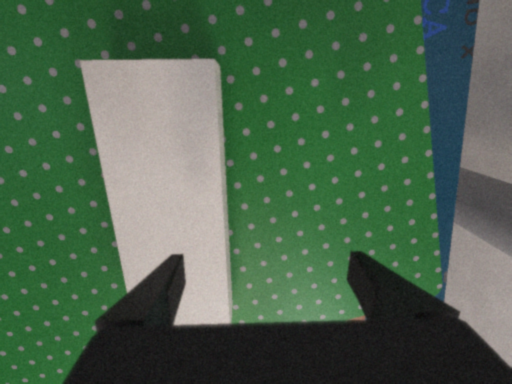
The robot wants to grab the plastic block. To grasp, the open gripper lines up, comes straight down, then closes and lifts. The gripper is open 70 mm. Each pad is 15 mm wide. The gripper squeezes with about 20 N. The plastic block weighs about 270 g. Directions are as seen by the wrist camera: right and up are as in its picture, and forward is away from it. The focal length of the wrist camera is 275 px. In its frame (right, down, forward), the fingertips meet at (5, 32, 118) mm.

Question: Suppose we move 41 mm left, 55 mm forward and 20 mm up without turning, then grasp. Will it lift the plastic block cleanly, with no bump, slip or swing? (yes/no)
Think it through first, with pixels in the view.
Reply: Open fingertips: (140, 211) and (253, 210)
Their height above the table: 8 mm
Way in: a finger hits the plastic block at (127, 240).
Answer: no
